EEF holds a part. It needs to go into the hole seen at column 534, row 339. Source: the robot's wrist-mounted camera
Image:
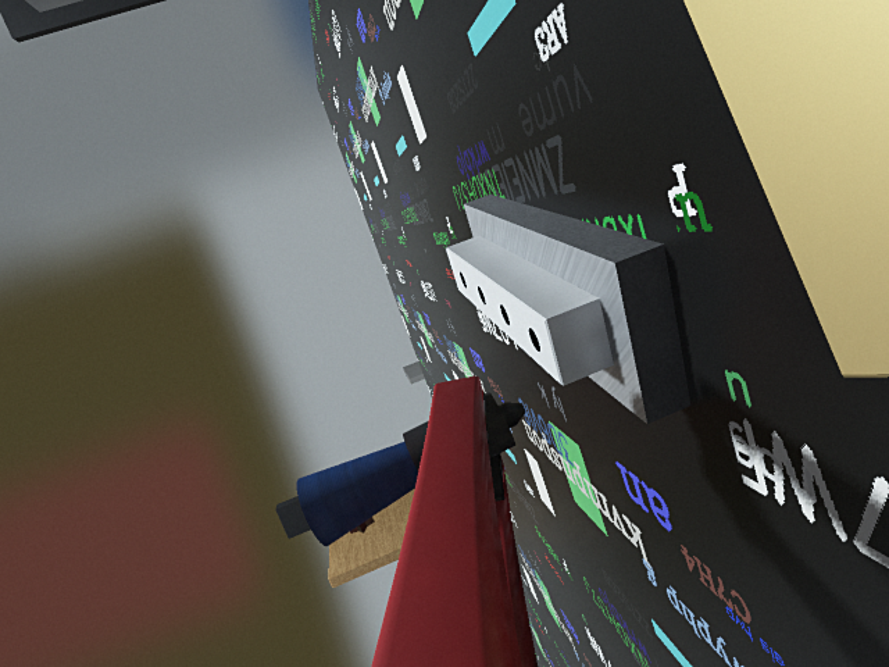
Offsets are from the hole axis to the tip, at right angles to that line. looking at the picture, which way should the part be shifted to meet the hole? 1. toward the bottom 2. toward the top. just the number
2
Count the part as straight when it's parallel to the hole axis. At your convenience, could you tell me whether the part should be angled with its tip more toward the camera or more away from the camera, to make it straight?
Away
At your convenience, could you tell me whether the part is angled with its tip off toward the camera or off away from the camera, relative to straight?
Toward
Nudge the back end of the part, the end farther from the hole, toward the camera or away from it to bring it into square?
Toward the camera
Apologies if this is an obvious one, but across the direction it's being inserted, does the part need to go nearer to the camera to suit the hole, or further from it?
further
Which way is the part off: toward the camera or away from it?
Toward the camera, 10.6 mm.
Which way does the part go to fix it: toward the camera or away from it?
Away from the camera, 10.6 mm.
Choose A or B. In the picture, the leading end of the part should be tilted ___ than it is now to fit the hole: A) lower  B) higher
A
